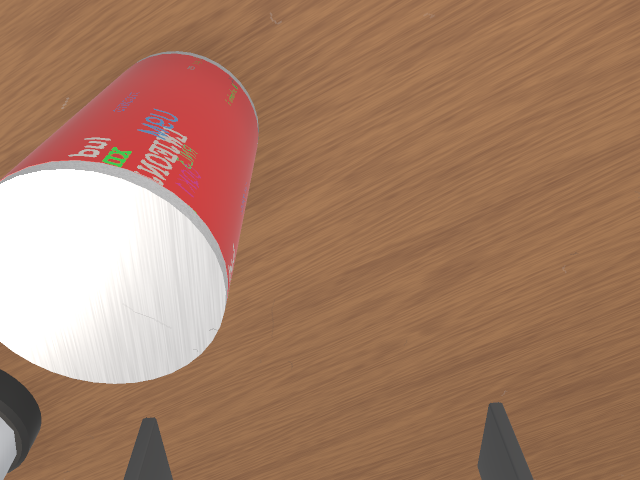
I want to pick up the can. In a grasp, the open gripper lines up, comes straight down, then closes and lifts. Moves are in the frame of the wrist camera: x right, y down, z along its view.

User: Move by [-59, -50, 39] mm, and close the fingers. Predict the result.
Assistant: It's held firmly, and lifts cleanly.
